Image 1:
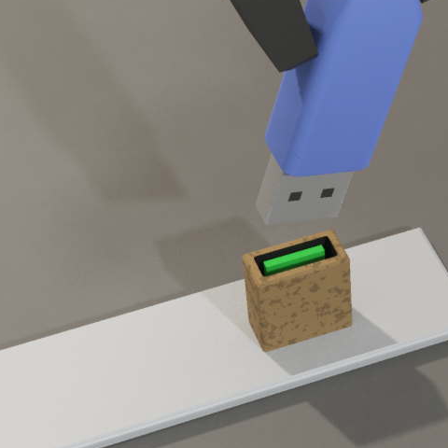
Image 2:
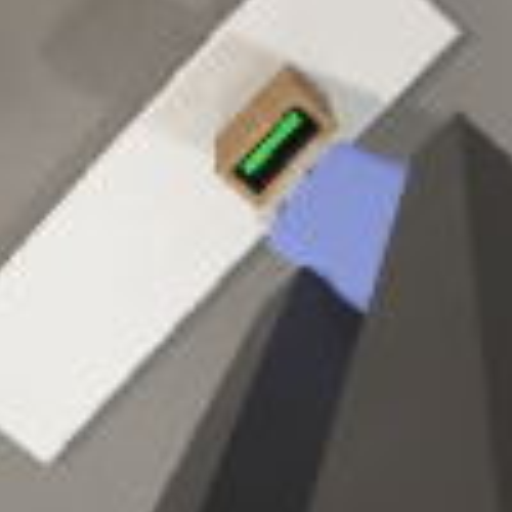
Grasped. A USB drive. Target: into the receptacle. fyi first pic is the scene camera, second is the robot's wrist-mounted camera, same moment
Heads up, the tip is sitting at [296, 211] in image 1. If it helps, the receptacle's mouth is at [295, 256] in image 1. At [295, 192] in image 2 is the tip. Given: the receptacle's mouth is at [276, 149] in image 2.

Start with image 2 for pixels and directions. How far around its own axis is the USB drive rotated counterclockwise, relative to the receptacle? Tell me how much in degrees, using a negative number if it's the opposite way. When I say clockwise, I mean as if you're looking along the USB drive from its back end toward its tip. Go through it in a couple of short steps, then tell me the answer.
Across its tip, its midline runs from [265, 233] to [325, 152]
Matched to the receptacle, that would run from [263, 231] to [327, 153]
So it's rolled about 3° counterclockwise
So: 3

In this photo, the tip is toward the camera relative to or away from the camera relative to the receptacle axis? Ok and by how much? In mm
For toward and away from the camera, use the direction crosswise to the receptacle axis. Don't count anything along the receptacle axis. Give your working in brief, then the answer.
Image 2: tip at [295, 192], receptacle at [276, 149]
Image 1: tip at [296, 211], receptacle at [295, 256]
Let g be the gap along the axis, d the offset away from image 2's camera, and s the offset to the right in image 2
s ≈ 1.3 mm
In image 2 it looks 5.4 mm out along the axis: 0.29 g + 0.96 d - 0.01 s = 5.4
In image 1 it looks 6.7 mm out along the axis: 0.71 g - 0.66 d - 0.24 s = 6.7
Solving: g = 11.8 mm, d = 2.1 mm
So: away, 2.1 mm

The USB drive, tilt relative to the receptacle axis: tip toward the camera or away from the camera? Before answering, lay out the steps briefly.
Tip at [295, 192]
20 mm back along its center line: [355, 224]
If it were straight, that would be at [307, 253]
The difference has a component of 16.1 px toward the camera
At about 8.93 px/mm, that's 16.1 / 8.93 = 1.8 mm
Its back end leans asin(1.8 / 20) = 5° that way, so its tip points away from the camera
So: away

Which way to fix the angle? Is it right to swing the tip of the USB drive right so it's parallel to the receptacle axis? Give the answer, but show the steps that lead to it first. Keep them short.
Tip at [295, 192]
20 mm back along its center line: [355, 224]
If it were straight, that would be at [307, 253]
The difference has a component of 52.2 px right
At about 9.51 px/mm, that's 52.2 / 9.51 = 5.5 mm
Its back end leans asin(5.5 / 20) = 16° that way, so its tip points left
So: yes
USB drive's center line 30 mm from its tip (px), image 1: [348, 57]
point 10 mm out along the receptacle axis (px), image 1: [292, 209]
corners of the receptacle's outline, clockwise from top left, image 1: [252, 256], [327, 235], [338, 255], [263, 277]
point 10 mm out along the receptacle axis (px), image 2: [280, 173]
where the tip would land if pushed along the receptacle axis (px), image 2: [289, 163]
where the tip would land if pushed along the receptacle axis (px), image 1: [300, 266]

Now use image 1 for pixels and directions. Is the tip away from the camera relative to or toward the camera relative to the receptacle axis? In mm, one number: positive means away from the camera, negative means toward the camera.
-2.4

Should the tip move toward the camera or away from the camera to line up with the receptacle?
away
